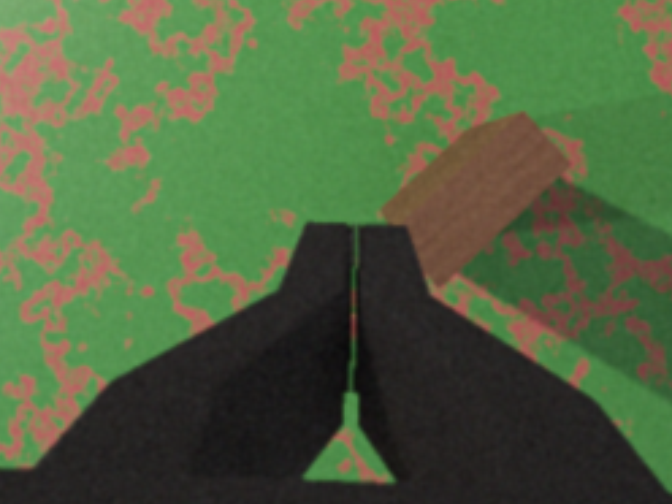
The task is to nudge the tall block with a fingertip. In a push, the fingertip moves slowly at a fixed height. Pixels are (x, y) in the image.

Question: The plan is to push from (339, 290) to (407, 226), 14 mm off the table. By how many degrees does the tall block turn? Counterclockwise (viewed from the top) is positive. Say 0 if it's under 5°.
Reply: 0
